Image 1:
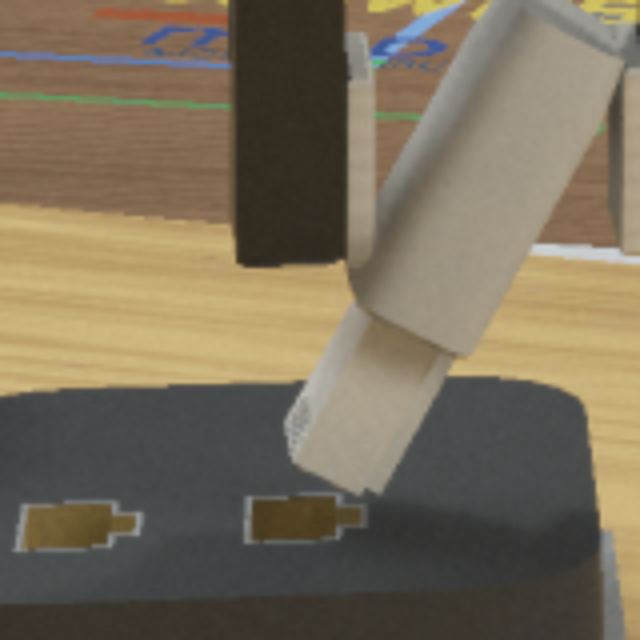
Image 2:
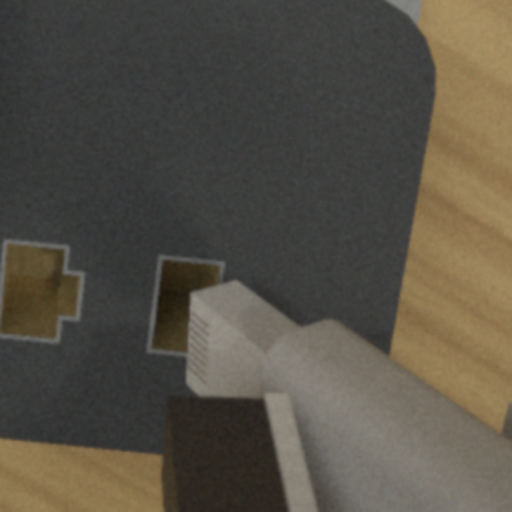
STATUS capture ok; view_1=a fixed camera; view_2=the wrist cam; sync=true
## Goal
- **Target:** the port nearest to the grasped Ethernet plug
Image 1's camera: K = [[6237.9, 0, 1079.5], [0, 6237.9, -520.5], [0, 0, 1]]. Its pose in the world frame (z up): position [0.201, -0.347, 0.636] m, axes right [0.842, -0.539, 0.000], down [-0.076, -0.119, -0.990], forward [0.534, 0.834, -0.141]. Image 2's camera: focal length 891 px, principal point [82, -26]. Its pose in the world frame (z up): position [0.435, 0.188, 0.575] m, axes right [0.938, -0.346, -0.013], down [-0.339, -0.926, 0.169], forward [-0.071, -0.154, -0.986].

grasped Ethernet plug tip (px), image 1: [320, 461]
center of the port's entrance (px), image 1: [293, 518]
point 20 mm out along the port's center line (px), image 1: [288, 293]
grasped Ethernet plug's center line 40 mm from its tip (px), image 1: [544, 58]
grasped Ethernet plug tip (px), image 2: [210, 330]
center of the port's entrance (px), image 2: [185, 307]
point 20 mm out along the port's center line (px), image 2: [204, 411]
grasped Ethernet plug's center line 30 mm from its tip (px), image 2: [410, 499]
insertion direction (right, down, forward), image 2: [0.01, -0.17, 0.99]
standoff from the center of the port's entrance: 5.0 mm
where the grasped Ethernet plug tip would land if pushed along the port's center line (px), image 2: [205, 307]
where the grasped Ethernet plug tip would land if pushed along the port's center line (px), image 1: [321, 517]

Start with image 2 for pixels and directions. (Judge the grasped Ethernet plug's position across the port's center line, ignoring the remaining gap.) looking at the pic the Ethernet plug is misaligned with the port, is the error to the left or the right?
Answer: to the right

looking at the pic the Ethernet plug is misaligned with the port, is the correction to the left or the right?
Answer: to the left

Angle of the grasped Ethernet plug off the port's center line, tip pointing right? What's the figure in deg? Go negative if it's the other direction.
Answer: -28.6

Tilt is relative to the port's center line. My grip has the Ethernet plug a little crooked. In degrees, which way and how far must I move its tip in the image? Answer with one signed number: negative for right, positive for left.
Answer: -28.6°

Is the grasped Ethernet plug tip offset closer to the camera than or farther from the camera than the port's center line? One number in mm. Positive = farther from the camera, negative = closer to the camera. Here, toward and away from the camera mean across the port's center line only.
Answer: +0.6

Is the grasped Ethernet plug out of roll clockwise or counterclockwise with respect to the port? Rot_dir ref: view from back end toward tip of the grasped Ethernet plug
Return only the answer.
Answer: counterclockwise

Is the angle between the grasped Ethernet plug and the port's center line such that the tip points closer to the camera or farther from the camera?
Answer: closer

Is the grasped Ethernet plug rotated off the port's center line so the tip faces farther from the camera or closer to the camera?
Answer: closer

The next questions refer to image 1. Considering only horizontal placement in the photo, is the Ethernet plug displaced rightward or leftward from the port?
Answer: It's displaced rightward.

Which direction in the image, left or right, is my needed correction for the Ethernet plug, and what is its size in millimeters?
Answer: Left, 2.4 mm
